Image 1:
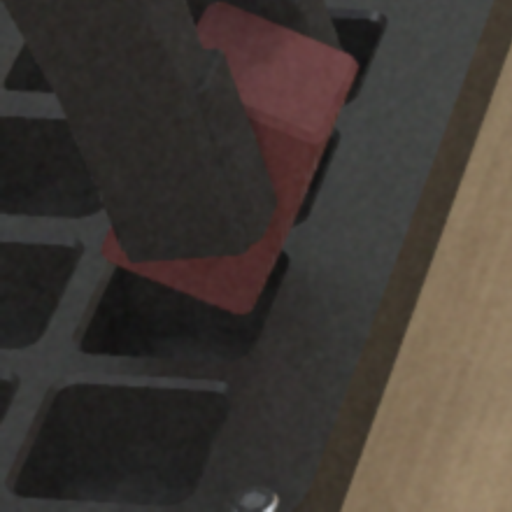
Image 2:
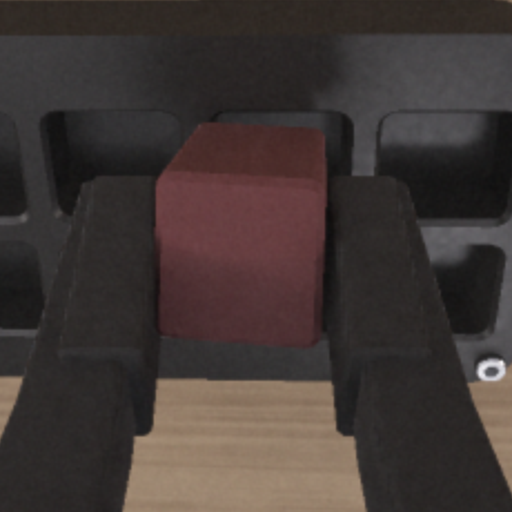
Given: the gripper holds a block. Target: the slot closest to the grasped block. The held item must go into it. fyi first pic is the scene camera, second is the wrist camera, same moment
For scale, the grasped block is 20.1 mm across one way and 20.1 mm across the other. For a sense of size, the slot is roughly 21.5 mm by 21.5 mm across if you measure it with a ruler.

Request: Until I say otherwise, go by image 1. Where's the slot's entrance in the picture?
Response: (182, 299)
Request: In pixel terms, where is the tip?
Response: (193, 247)
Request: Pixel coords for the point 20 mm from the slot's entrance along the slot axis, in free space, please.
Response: (163, 173)
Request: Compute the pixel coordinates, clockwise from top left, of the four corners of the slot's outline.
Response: (123, 242), (287, 252), (243, 358), (73, 348)
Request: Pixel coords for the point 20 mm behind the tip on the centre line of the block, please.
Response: (241, 128)
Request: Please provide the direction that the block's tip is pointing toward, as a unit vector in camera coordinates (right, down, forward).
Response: [-0.41, 0.79, 0.46]
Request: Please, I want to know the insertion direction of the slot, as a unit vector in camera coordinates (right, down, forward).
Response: [-0.01, 0.85, 0.53]
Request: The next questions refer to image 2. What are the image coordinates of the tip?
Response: (258, 187)
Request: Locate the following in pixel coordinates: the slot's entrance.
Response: (280, 170)
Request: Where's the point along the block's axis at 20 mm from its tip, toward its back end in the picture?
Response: (245, 232)
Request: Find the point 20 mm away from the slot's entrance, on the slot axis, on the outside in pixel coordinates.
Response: (281, 262)
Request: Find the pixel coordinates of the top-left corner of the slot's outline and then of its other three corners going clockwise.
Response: (211, 115), (349, 115), (344, 222), (216, 221)
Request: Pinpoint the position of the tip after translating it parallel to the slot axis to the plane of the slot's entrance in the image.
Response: (259, 164)
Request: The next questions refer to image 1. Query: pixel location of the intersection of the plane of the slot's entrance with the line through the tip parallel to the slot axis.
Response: (198, 283)
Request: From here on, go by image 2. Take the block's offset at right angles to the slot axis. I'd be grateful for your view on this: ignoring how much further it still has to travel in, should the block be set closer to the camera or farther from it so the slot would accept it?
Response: farther
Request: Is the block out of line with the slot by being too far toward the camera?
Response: Yes
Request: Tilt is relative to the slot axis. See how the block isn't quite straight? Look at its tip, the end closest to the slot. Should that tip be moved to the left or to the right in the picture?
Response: Left
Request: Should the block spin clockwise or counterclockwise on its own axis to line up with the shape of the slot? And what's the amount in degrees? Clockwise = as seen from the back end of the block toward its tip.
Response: 1.3 deg counterclockwise
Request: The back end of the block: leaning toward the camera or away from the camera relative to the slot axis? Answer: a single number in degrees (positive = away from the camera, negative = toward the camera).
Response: -23.4
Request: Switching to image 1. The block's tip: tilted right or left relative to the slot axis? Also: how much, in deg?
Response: 23.2 deg left
